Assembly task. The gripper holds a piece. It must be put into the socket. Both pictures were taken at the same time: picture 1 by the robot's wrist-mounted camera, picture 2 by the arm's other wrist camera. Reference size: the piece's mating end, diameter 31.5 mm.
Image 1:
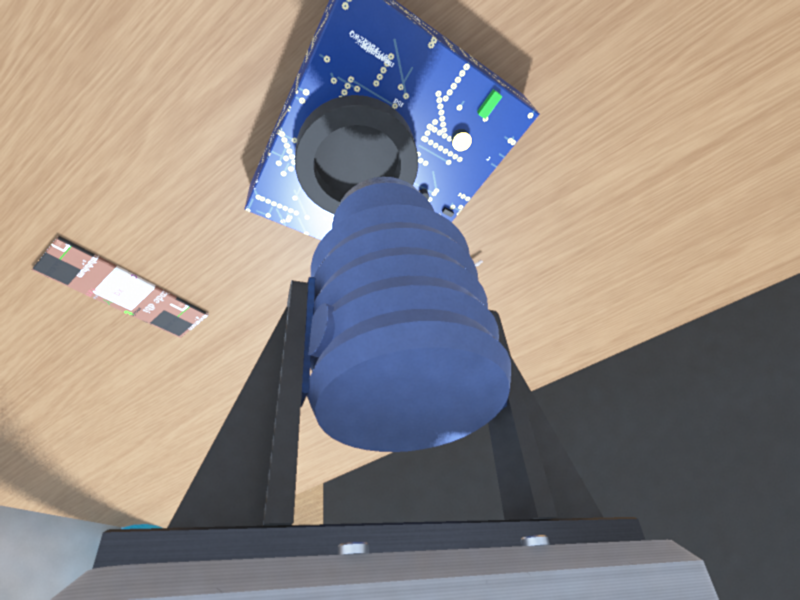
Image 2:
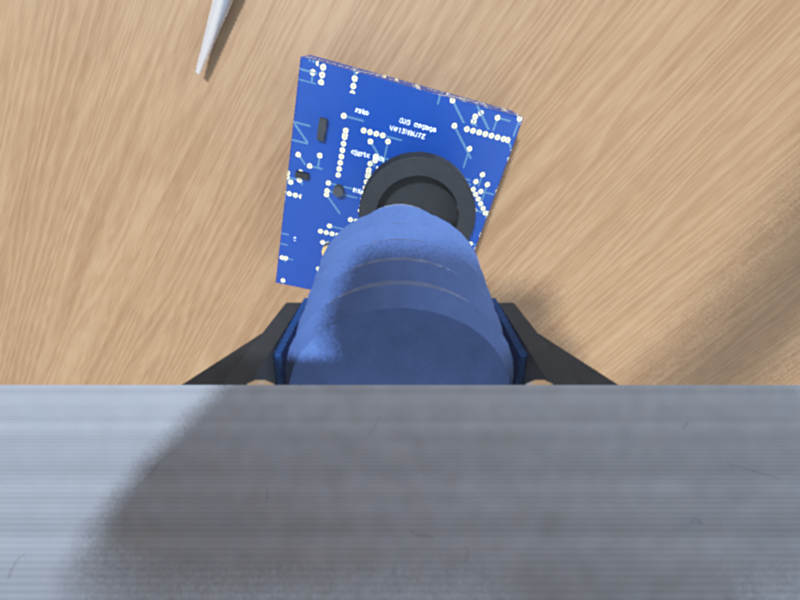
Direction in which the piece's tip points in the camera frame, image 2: [0.00, -0.52, 0.85]
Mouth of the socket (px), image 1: (357, 168)
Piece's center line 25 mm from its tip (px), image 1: (390, 262)
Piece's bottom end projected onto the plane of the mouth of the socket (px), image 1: (375, 172)
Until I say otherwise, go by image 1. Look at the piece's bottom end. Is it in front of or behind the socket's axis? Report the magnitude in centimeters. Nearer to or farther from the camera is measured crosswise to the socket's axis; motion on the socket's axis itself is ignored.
0.29 cm behind
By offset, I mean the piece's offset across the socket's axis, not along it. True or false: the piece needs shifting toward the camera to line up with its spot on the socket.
True
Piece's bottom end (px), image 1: (382, 215)
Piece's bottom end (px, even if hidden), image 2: (399, 246)
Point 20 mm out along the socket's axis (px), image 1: (361, 196)
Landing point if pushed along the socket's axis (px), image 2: (399, 216)
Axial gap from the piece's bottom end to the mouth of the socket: 2.91 cm
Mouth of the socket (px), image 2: (417, 217)
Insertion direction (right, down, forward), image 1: [-0.12, -0.71, 0.69]
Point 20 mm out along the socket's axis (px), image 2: (419, 236)
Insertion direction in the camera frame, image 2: [0.00, -0.52, 0.85]
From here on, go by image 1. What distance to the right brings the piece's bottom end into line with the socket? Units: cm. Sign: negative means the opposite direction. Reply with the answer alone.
-0.65
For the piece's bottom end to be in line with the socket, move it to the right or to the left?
Left
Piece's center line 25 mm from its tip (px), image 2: (399, 280)
